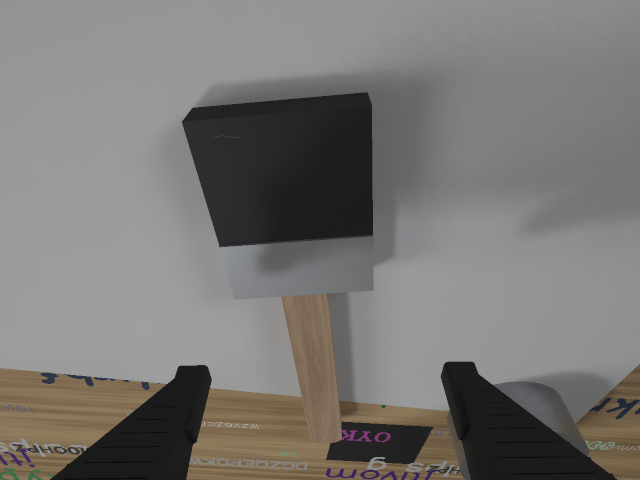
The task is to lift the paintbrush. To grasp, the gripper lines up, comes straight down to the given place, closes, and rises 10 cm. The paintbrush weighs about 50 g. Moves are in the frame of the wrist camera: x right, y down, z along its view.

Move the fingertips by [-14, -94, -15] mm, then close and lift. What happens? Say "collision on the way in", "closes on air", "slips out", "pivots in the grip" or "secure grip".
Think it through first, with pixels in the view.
Open fingertips: [146, 59] and [408, 53]
Their height above the table: 3 mm
Way in: clear.
Between the pads: nothing. They close 8 mm to the side of it.
Answer: closes on air

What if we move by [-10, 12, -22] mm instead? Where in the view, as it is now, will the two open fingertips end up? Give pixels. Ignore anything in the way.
[147, 447] and [427, 443]

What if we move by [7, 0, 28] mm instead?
[246, 348] and [436, 345]

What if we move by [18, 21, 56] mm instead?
[282, 377] and [443, 375]

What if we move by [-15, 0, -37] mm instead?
[98, 426] and [424, 422]

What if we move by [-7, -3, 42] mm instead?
[220, 331] and [394, 329]
